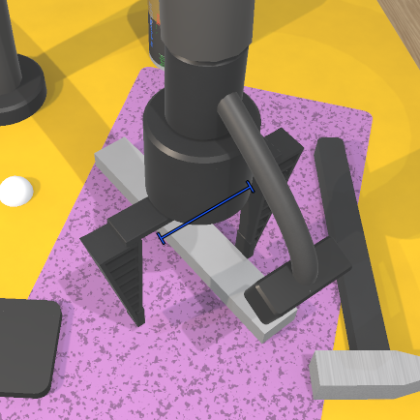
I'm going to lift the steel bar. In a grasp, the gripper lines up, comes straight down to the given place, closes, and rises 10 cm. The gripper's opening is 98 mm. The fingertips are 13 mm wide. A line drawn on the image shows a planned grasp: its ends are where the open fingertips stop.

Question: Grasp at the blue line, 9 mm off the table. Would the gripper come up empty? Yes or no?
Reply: No
